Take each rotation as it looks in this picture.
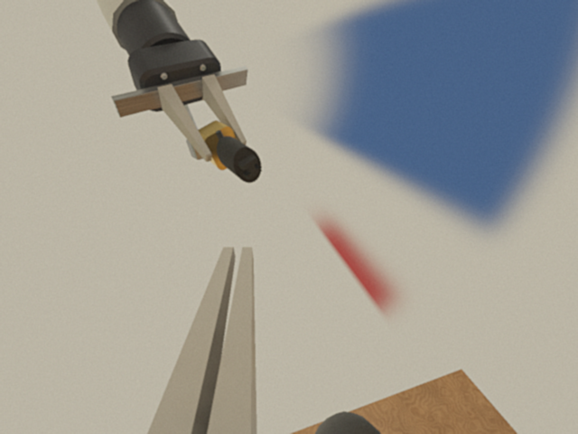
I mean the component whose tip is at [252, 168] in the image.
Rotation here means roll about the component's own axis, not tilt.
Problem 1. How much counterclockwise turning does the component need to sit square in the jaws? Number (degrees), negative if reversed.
-12

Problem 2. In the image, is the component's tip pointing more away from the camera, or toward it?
toward
